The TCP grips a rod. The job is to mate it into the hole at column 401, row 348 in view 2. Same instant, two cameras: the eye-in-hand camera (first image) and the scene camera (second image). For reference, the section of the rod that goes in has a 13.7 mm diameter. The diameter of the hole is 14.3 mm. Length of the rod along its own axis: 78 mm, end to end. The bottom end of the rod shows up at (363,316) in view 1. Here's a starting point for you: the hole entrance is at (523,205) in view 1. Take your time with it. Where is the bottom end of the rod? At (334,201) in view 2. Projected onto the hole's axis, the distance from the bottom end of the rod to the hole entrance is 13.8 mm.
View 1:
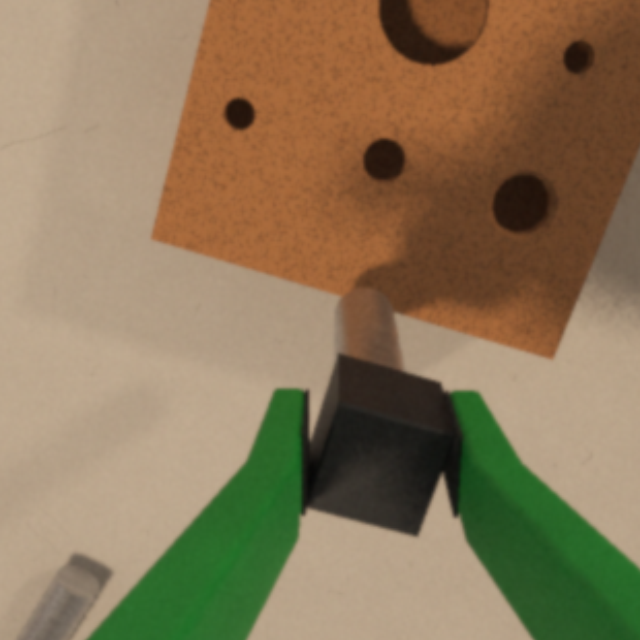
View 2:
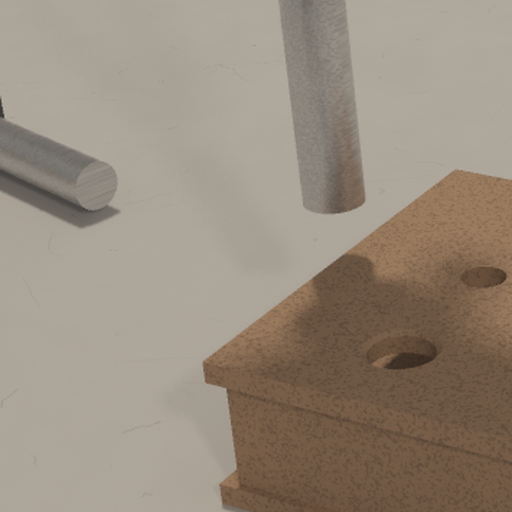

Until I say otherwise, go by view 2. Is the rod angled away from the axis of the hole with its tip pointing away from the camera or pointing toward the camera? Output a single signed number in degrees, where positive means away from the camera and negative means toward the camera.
-1

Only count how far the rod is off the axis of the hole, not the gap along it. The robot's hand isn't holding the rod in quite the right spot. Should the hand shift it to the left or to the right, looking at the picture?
It should shift it to the right.

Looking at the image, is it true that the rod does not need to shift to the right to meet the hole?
No

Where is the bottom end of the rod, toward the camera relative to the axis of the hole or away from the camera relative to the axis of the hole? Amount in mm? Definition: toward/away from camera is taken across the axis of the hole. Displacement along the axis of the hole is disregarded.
Away, 43.1 mm

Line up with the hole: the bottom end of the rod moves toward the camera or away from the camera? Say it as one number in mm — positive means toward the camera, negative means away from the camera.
+43.1

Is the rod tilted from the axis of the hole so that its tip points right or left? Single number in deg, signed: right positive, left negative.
+1

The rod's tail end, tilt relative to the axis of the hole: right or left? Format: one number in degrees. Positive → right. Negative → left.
-1

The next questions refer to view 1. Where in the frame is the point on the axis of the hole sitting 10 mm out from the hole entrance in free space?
(533,212)

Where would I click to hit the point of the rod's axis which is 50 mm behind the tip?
(372,400)

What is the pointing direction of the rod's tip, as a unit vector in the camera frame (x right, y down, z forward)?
[-0.01, -0.34, 0.94]

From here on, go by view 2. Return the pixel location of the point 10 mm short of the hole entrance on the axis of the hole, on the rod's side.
(397,305)

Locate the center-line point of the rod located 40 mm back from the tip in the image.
(314,23)

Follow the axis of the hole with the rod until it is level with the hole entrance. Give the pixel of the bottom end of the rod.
(339,258)

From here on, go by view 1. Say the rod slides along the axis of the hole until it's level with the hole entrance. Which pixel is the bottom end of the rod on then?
(361,301)

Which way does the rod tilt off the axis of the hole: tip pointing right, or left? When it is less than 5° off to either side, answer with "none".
none

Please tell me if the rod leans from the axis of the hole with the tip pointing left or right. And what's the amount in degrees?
Right, 1°
